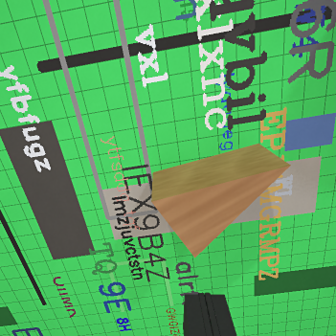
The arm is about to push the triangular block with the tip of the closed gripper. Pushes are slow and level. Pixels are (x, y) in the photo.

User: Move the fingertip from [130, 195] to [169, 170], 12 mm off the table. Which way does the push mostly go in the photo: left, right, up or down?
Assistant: right

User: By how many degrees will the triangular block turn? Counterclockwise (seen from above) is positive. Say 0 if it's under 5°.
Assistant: -34
